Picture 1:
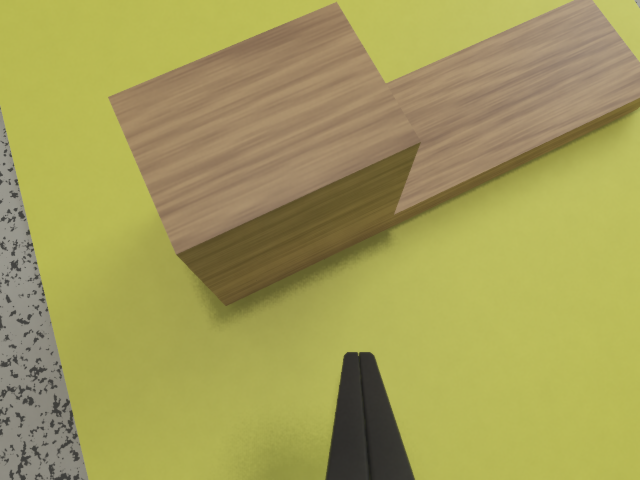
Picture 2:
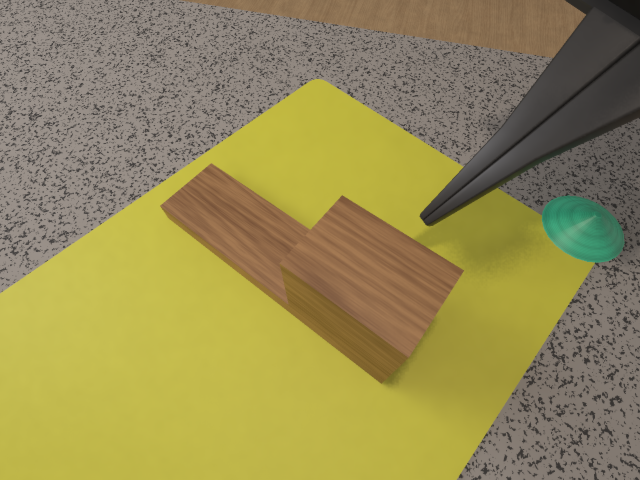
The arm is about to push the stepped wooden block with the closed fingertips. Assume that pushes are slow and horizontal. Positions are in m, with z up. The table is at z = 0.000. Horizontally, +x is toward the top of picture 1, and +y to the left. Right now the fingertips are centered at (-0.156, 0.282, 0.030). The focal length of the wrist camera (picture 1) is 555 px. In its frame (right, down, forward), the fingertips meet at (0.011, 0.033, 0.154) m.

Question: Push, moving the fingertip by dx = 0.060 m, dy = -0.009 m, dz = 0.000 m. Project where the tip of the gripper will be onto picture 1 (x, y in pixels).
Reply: (384, 161)

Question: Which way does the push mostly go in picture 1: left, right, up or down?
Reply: up

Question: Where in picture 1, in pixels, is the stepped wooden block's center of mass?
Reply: (340, 154)

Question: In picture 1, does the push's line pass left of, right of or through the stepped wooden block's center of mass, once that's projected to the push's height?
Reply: Right of it

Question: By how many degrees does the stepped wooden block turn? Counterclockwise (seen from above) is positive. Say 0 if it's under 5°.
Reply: 14
